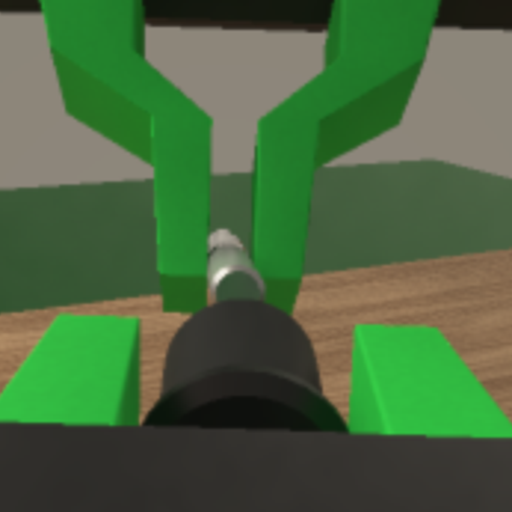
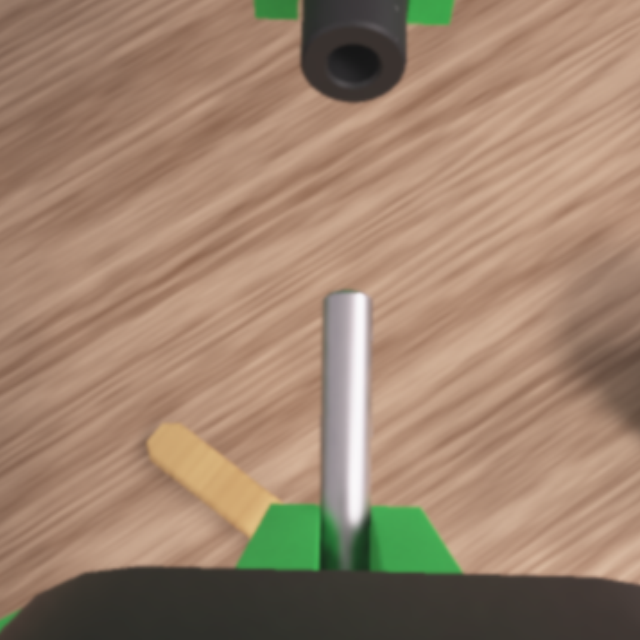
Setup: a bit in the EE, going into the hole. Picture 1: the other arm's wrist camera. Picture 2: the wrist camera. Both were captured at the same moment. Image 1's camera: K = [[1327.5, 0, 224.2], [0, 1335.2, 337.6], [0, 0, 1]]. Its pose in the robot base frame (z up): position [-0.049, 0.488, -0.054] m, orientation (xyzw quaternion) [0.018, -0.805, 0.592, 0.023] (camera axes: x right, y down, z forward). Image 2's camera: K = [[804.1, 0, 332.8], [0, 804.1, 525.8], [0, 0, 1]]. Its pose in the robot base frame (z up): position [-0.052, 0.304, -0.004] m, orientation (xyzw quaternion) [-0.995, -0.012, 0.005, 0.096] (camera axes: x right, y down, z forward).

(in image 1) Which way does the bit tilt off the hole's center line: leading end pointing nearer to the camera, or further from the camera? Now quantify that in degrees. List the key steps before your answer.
Leading end at [237, 293]
50 mm back along its center line: [226, 259]
If it were straight, that would be at [235, 195]
The difference has a component of 61.9 px further from the camera
At about 6.79 px/mm, that's 61.9 / 6.79 = 9.1 mm
Its tail end leans asin(9.1 / 50) = 10° that way, so its leading end points nearer to the camera
So: nearer, 10°
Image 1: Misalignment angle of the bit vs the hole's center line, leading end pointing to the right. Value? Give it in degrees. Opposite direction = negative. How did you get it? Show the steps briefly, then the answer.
Leading end at [237, 293]
50 mm back along its center line: [226, 259]
If it were straight, that would be at [235, 195]
The difference has a component of 10.0 px to the left
At about 6.91 px/mm, that's 10.0 / 6.91 = 1.4 mm
Its tail end leans asin(1.4 / 50) = 2° that way, so its leading end points to the right
So: 2
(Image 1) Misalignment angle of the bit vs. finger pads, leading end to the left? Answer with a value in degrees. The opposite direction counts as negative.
-1
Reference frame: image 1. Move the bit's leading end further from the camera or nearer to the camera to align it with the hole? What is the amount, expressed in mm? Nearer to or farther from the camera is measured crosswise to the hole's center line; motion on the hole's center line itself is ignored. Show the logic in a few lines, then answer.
Image 1: leading end at [237, 293], hole at [240, 371]
Image 2: leading end at [347, 296], hole at [353, 66]
Let g be the gap along the axis, d the offset away from image 1's camera, and s the offset to the right in image 1
s ≈ -0.1 mm
In image 1 it looks 8.4 mm out along the axis: 0.34 g - 0.94 d = 8.4
In image 2 it looks 23.6 mm out along the axis: 0.75 g + 0.66 d - 0.06 s = 23.6
Solving: g = 29.8 mm, d = 1.9 mm
So: nearer, 1.9 mm
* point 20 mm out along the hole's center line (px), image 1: [238, 304]
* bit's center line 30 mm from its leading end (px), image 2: [344, 548]
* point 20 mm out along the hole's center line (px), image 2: [349, 211]
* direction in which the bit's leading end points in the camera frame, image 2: [0.01, -1.00, 0.02]
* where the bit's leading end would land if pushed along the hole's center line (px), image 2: [352, 77]
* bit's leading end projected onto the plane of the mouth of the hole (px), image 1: [240, 390]
